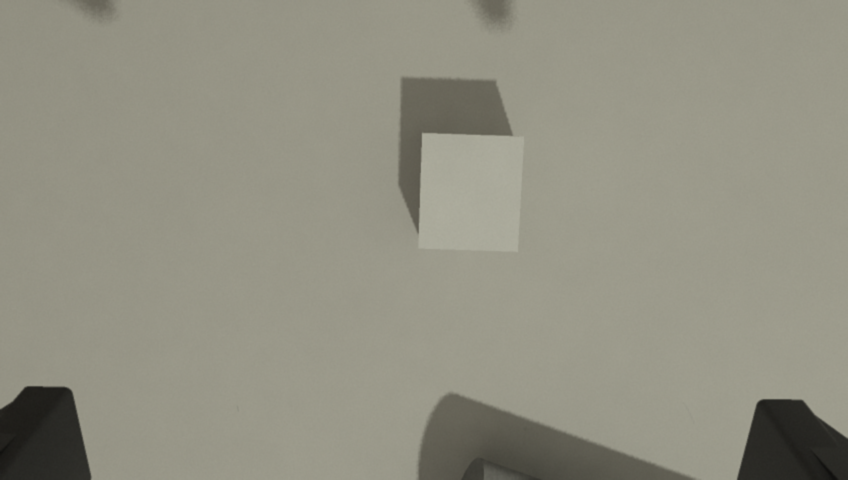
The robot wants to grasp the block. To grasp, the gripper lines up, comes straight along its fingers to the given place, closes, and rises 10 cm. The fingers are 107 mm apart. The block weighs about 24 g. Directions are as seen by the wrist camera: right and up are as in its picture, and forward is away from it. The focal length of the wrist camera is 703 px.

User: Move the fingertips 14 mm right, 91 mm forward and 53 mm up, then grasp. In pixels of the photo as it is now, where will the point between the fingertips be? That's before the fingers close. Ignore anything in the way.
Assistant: (467, 167)

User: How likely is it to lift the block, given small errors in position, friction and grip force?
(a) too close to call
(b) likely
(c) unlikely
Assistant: c

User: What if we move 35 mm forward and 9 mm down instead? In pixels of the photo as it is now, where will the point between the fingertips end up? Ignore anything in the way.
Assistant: (417, 433)

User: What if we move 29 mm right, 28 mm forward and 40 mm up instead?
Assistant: (560, 201)

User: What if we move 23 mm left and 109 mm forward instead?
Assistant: (348, 342)

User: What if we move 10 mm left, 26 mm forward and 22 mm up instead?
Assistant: (365, 291)

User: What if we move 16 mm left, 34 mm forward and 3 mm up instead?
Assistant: (340, 379)

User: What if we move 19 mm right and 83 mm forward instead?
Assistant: (487, 355)

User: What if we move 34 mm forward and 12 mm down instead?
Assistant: (417, 449)
